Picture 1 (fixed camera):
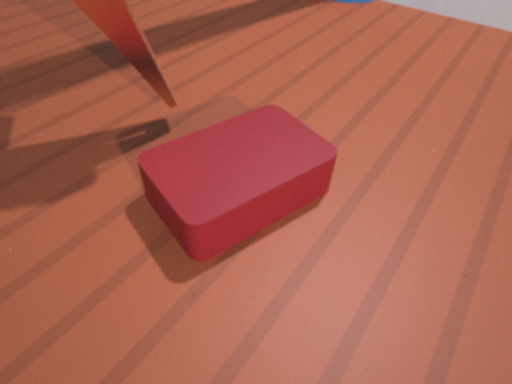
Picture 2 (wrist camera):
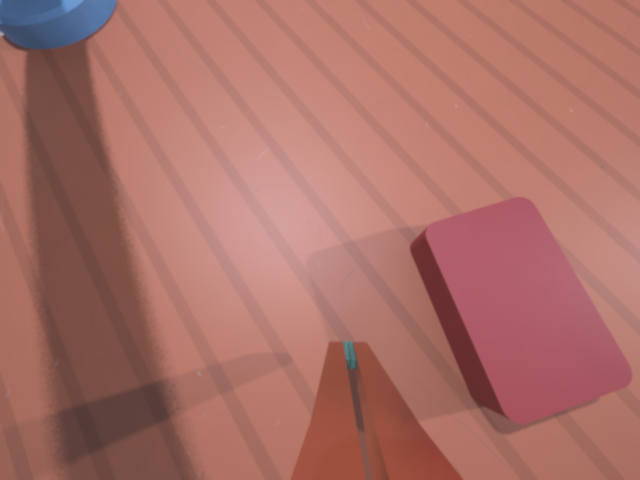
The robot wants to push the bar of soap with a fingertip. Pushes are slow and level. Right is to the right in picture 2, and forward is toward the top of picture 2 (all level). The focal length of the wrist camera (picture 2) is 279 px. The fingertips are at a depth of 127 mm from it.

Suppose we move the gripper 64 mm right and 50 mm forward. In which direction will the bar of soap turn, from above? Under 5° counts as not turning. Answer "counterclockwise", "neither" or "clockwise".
clockwise

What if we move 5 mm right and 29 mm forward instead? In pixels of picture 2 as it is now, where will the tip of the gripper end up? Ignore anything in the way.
[356, 281]

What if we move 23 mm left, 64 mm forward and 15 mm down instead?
[302, 226]
